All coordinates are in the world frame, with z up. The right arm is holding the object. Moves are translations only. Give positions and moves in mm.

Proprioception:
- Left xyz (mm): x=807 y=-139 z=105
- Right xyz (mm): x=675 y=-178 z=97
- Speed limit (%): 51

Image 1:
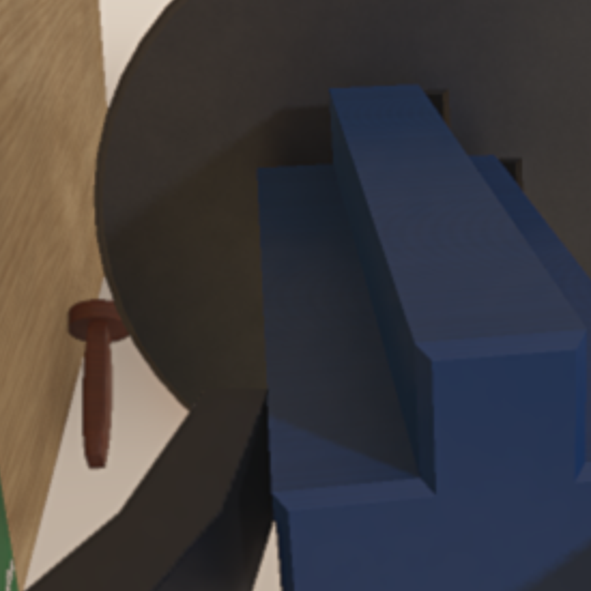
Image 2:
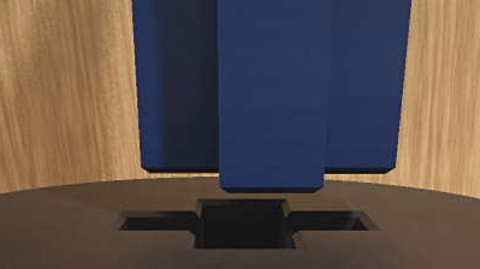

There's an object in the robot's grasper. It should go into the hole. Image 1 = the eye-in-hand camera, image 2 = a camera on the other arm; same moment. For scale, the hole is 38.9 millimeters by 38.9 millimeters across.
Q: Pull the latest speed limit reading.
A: 51%

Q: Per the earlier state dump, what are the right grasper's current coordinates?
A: x=675 y=-178 z=97
